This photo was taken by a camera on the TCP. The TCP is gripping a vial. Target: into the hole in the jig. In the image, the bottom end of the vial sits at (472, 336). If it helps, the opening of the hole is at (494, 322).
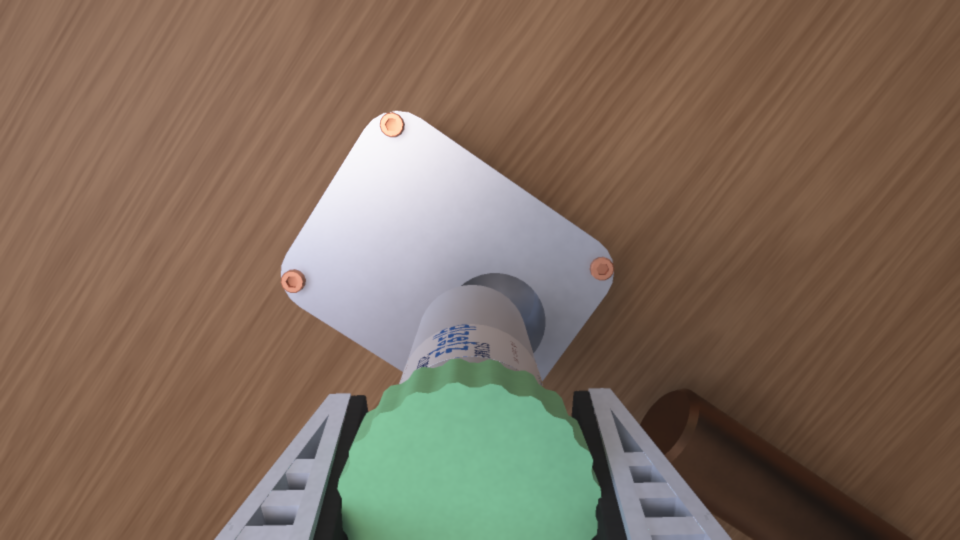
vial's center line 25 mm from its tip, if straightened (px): (471, 374)
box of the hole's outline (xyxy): [444, 273, 545, 370]
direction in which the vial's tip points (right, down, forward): [-0.01, -0.18, 0.98]
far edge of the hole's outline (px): (497, 370)
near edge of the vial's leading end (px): (469, 289)
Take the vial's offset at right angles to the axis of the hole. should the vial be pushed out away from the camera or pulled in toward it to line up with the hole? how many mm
pushed out away from the camera, 3 mm
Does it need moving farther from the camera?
Yes.
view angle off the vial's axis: 17°
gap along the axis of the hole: 22 mm
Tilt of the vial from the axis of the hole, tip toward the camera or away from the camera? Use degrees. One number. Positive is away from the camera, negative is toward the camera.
0
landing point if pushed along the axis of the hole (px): (472, 312)
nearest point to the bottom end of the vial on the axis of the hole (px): (497, 348)
